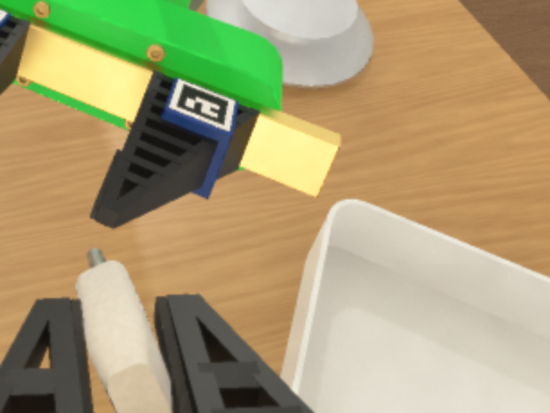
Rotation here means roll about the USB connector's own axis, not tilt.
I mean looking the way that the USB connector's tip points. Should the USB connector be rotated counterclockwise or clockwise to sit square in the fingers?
Clockwise

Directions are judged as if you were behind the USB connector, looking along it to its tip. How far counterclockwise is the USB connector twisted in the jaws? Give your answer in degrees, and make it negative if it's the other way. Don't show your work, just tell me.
24

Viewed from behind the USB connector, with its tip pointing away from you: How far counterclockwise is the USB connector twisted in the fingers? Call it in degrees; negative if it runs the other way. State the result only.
24

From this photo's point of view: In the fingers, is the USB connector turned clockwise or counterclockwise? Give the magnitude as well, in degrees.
24 degrees counterclockwise
